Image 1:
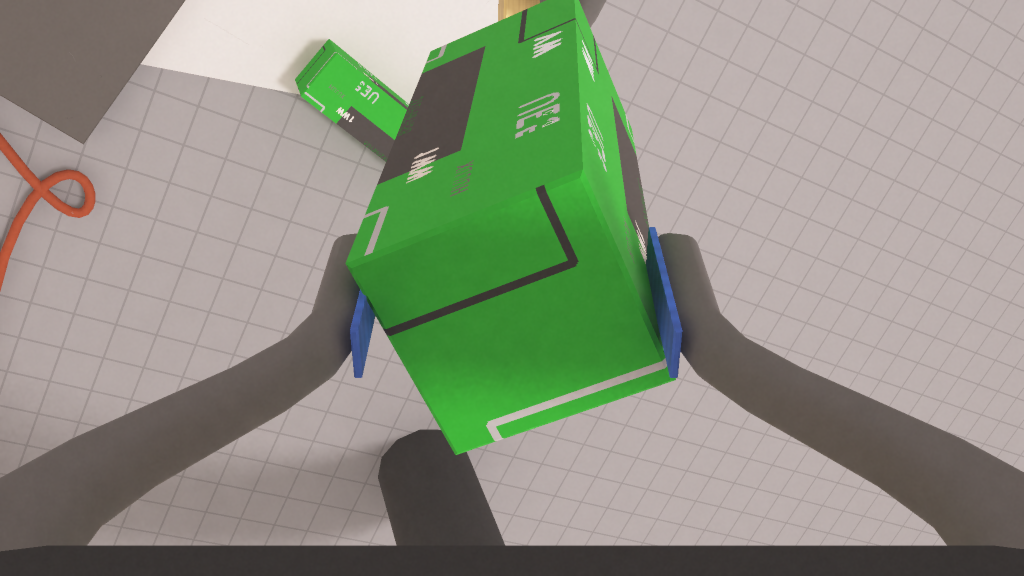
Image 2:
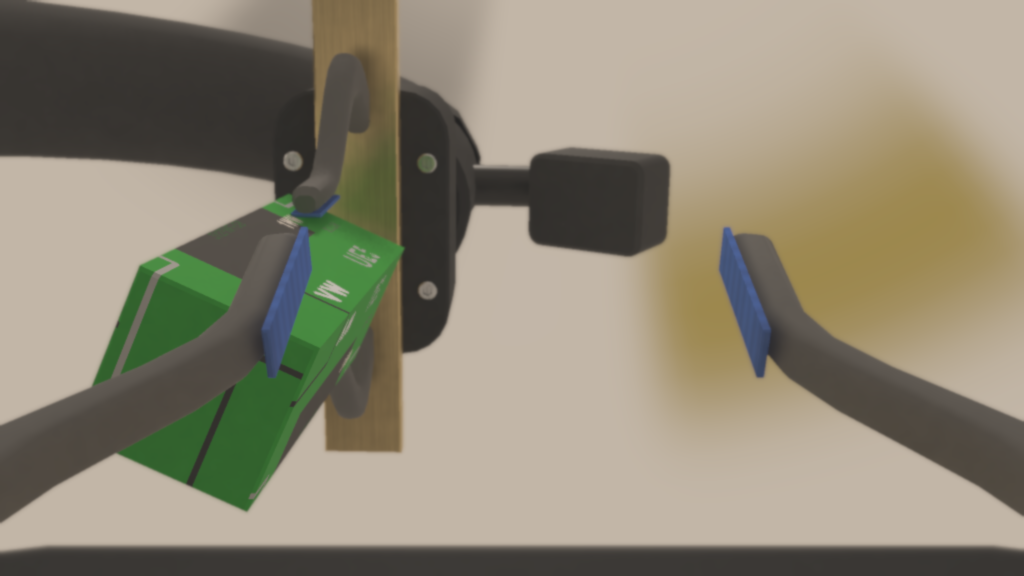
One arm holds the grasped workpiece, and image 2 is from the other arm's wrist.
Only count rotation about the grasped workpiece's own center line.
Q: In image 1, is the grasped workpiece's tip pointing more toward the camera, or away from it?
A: Away

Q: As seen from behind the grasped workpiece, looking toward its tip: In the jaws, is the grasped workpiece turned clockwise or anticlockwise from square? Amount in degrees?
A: Anticlockwise, 24°

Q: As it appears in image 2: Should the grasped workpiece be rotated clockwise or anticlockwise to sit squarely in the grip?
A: Anticlockwise
